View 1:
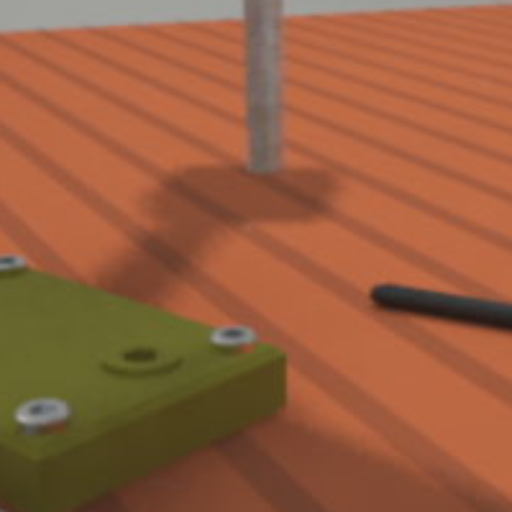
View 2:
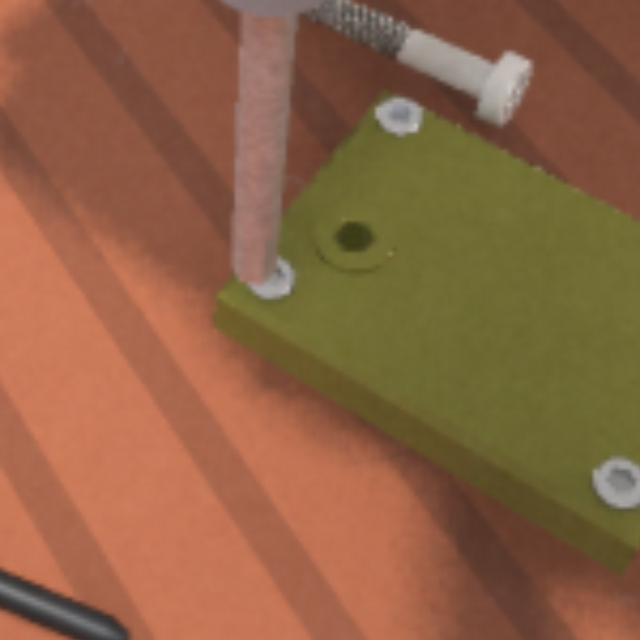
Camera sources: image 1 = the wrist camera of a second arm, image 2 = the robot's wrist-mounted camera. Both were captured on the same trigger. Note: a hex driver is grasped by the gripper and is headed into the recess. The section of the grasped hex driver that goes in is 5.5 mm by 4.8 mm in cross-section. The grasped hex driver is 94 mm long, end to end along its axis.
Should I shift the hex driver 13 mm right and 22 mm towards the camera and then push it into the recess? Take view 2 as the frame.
No. That move goes the wrong way. Turn the hex driver 6° counterclockwise, as seen from its top. Shift the hex driver 13 mm right and 22 mm away from the camera. Then push it straight in.
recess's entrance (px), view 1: (141, 353)
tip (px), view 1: (264, 171)
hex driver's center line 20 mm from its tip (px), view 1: (263, 31)
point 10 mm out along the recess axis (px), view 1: (137, 286)
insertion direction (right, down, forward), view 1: [-0.01, 0.91, 0.40]
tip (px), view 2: (253, 268)
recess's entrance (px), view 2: (354, 235)
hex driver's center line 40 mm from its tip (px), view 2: (266, 53)
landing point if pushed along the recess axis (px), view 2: (248, 358)
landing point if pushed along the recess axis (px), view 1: (265, 309)
